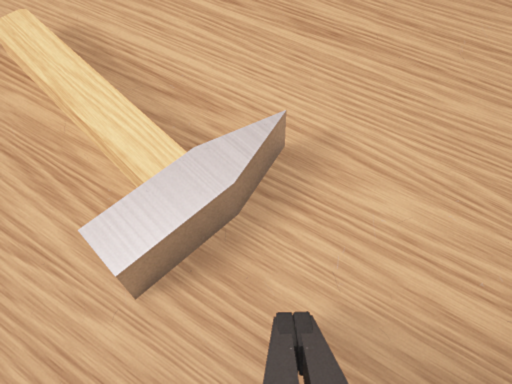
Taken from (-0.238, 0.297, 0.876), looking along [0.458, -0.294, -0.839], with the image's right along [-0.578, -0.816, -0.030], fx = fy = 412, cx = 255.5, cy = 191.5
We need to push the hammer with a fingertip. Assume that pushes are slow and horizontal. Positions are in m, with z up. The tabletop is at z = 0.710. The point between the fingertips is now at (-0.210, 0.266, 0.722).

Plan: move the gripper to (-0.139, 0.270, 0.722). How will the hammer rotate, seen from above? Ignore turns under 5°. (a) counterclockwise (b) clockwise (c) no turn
c

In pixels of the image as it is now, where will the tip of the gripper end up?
(186, 199)
